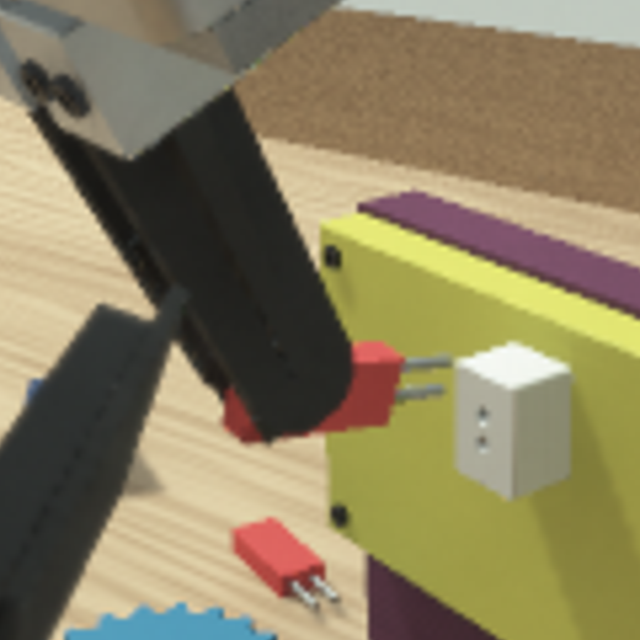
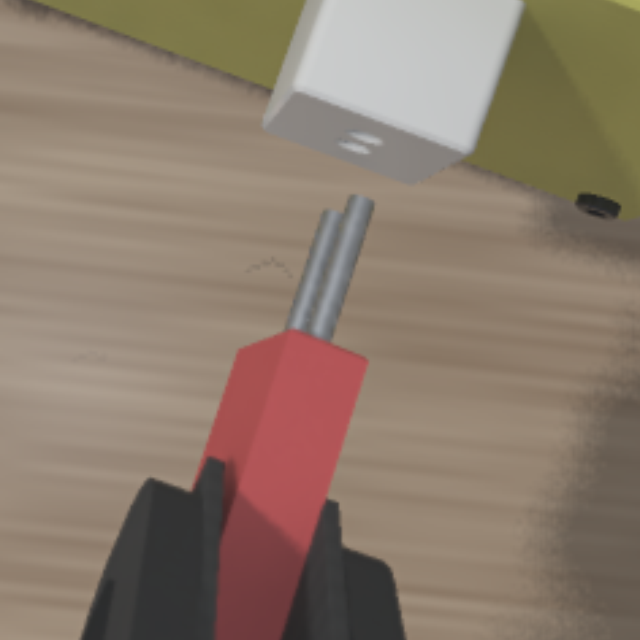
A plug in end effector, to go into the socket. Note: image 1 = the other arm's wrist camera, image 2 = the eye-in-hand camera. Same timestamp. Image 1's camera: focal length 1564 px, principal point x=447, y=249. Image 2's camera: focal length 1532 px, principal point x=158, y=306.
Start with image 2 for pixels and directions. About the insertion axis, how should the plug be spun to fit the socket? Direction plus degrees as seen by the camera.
CCW 9°
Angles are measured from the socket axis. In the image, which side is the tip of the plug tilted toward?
Left
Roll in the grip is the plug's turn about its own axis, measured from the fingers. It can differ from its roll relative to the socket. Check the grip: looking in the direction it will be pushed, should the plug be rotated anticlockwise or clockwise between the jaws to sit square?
It should be rotated anticlockwise between the jaws.
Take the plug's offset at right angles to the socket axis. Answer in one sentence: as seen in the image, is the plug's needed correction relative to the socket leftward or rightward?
Its needed correction is leftward.
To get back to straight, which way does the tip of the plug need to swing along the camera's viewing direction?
Toward the camera
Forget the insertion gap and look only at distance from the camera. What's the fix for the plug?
Move it away from the camera.
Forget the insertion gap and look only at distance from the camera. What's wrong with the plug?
Too close to the camera.
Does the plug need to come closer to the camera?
No.
